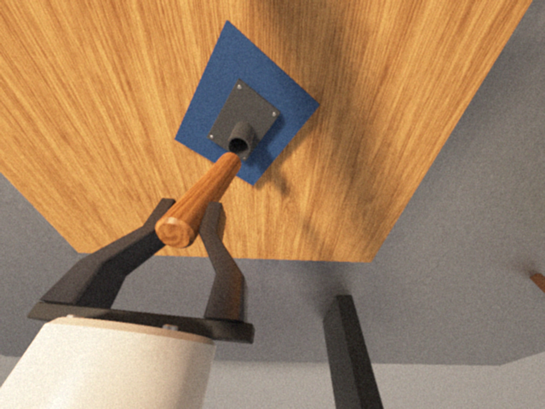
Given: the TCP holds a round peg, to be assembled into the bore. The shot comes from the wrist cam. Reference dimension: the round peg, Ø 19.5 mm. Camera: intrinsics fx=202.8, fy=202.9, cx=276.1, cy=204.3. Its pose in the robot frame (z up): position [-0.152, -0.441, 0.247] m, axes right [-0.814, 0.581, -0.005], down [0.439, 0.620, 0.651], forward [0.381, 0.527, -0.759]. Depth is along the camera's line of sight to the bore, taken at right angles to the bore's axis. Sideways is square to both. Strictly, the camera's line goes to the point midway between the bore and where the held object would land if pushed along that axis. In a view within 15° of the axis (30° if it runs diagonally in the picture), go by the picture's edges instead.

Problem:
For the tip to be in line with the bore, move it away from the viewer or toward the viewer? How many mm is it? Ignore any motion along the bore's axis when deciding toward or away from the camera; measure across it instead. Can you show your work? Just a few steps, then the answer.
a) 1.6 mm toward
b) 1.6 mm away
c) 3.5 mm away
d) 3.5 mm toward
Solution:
Tip at (231, 162), bore at (238, 147)
Gap along the axis ≈ 39.7 mm
Pushed straight in, it lands at (237, 144)
Its miss has a component of 2.9 px toward the viewer
Scale that way ≈ 0.84 px/mm
Offset = 2.9 / 0.84 = 3.5 mm
Final answer: c

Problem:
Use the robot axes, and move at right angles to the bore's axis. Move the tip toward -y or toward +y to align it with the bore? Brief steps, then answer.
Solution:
Move to the right ≈ 1.8 mm, along [-0.50, 0.86, 0.00]
Move away from the viewer ≈ 3.5 mm, along [0.86, 0.50, 0.00]
y: 1.8 × 0.86 + 3.5 × 0.5 = 3.3 mm
Final answer: +y

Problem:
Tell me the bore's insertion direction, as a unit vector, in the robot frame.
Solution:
[0.00, 0.00, -1.00]

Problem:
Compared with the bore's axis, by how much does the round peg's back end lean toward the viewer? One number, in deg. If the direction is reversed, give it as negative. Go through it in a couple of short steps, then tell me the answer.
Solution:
Tip at (231, 162)
50 mm back along its center line: (213, 185)
If it were straight, that would be at (219, 195)
The difference has a component of 6.3 px toward the viewer
At about 1.04 px/mm, that's 6.3 / 1.04 = 6.1 mm
Its back end leans asin(6.1 / 50) = 7° that way, so its tip points away from the viewer
Final answer: 7

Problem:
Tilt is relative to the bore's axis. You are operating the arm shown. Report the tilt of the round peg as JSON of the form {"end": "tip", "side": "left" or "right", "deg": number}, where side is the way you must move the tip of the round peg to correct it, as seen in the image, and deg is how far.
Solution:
{"end": "tip", "side": "left", "deg": 8}

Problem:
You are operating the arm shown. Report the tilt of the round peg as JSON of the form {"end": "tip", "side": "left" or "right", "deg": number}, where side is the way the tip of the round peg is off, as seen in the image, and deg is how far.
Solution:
{"end": "tip", "side": "right", "deg": 8}

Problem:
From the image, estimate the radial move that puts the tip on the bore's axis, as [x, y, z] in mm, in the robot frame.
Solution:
[2.1, 3.3, 0.0]
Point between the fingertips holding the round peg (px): (195, 208)
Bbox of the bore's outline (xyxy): [228, 137, 248, 156]
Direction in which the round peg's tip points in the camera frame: [0.07, -0.51, 0.85]
